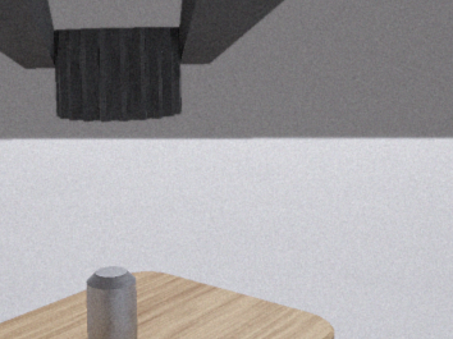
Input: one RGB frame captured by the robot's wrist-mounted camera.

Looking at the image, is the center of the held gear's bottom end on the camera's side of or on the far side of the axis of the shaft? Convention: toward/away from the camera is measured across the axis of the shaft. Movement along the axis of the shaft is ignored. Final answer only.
Camera's side

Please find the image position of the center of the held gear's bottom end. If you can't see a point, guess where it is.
[119, 113]

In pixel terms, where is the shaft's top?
[111, 271]

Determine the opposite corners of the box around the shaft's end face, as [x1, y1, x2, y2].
[95, 266, 126, 277]

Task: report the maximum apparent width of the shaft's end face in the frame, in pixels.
32

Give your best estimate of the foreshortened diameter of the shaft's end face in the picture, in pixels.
11

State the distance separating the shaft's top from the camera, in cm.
15.0 cm

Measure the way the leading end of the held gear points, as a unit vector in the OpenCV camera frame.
[0.02, 1.00, 0.06]

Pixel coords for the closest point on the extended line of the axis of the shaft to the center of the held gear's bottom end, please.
[107, 113]

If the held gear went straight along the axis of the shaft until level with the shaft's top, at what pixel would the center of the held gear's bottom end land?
[123, 273]

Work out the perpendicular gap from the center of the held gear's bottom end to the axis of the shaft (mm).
3.3
